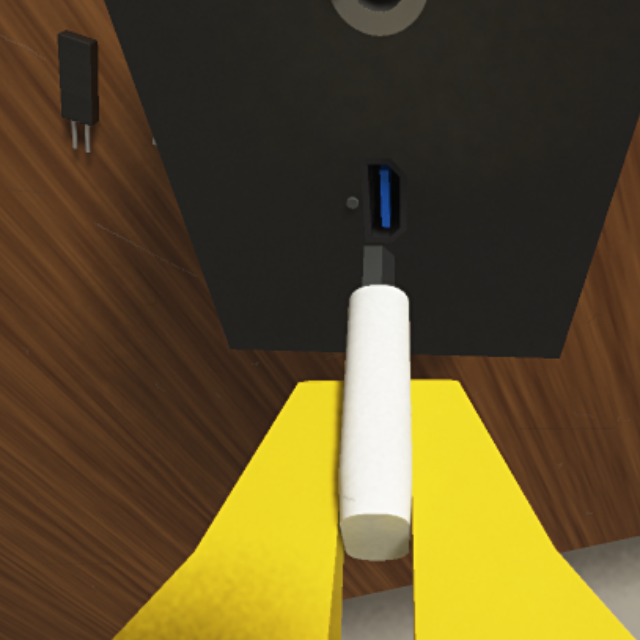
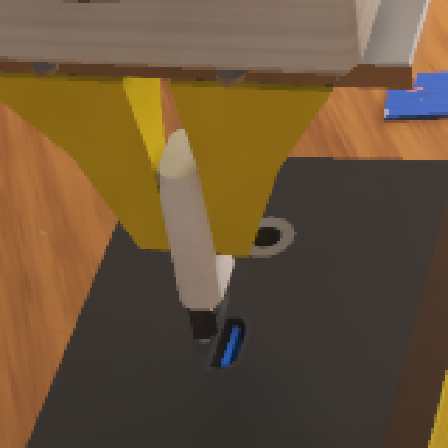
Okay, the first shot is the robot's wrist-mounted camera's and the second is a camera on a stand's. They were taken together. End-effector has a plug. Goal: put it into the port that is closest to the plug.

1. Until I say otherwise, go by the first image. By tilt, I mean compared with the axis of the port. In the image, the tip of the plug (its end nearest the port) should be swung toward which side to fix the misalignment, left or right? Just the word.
right

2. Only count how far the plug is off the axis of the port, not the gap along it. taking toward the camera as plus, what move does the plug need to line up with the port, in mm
+4.9 mm
